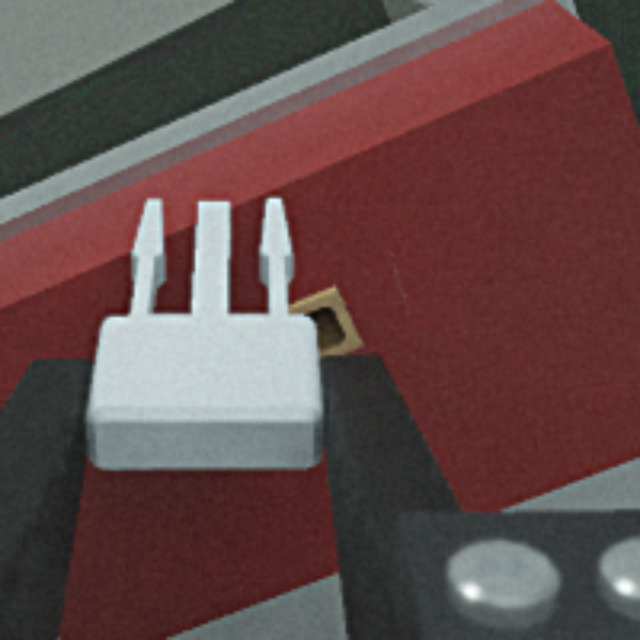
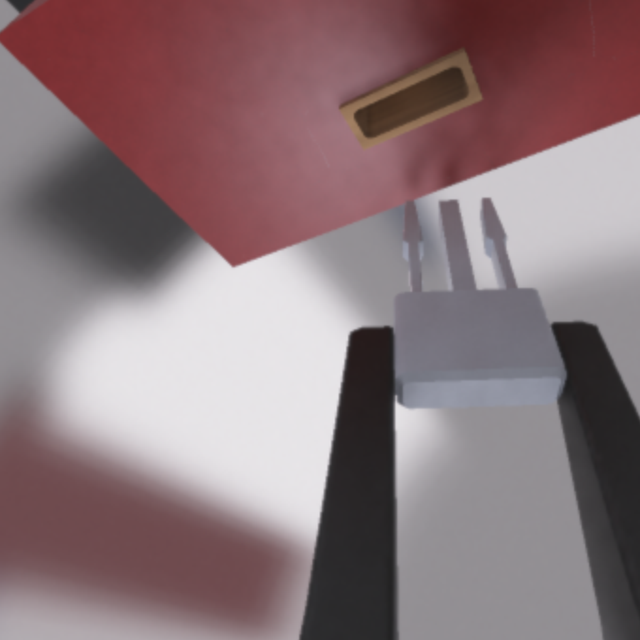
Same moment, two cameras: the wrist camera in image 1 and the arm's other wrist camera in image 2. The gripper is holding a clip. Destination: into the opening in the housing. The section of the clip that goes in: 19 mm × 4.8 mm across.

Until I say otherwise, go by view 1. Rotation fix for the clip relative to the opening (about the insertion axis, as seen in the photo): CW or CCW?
CCW
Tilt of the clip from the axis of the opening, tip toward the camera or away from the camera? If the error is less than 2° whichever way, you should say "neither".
Toward
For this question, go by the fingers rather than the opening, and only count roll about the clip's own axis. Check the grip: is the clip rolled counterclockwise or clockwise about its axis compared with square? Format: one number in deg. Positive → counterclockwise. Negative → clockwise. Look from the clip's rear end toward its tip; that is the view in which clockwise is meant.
0
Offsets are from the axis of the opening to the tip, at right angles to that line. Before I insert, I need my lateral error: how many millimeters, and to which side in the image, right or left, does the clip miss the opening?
6.6 mm, left
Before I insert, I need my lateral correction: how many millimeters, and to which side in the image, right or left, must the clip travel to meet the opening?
6.6 mm, right
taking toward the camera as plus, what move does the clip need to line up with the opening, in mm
-21.3 mm
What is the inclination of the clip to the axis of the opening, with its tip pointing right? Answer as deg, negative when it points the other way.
1
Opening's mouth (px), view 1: (270, 351)
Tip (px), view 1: (214, 216)
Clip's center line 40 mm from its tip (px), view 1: (206, 402)
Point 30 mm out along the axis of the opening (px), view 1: (280, 465)
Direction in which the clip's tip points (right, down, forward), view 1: [-0.01, -0.53, 0.85]
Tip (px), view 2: (447, 209)
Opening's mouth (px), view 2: (410, 104)
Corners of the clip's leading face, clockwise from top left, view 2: (405, 200), (491, 197), (489, 217), (405, 220)
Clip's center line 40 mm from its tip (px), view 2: (474, 356)
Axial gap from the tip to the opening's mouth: 3.4 mm
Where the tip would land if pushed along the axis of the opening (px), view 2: (446, 198)
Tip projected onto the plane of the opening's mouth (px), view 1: (214, 207)
